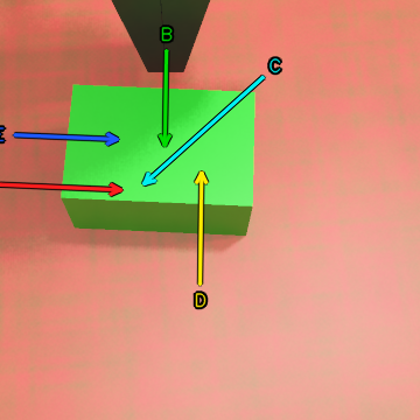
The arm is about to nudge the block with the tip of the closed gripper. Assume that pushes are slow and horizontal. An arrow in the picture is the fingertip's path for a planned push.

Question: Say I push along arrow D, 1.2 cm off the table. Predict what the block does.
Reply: It slides, and turns counterclockwise by about 25° (seen from above).
